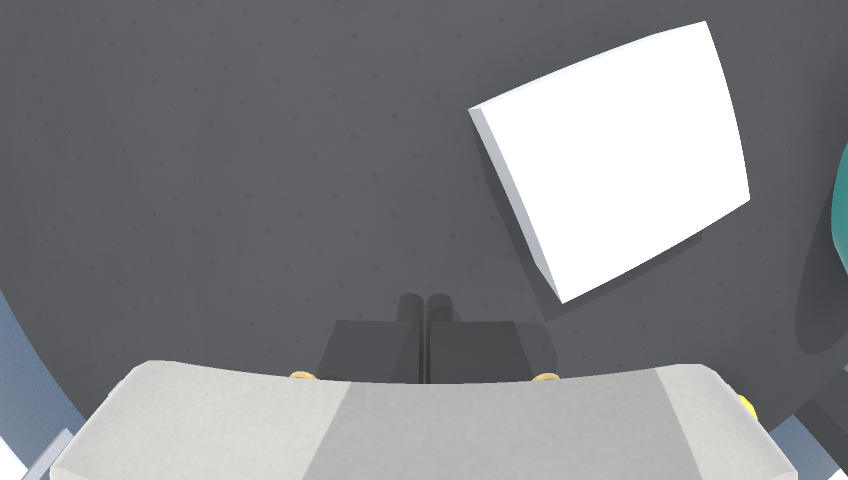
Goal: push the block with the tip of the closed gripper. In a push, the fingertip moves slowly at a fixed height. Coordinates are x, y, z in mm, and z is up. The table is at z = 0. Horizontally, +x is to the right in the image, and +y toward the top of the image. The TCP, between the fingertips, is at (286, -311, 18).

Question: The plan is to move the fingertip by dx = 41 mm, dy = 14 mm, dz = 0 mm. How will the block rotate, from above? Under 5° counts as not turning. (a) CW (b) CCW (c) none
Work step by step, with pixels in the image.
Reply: The push goes from (425, 319) to (579, 270).
In the image, it goes mostly right.
The center of mass is at (621, 151). Projected to the push's height, it's at (630, 153).
The push's line passes below the center of mass.
Pushing right, below the center of mass, turns it counterclockwise.
Answer: b

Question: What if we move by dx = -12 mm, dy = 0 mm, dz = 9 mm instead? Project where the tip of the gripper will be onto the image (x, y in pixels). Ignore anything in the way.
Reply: (376, 337)

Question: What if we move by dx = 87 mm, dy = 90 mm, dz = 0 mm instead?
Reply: (729, 15)
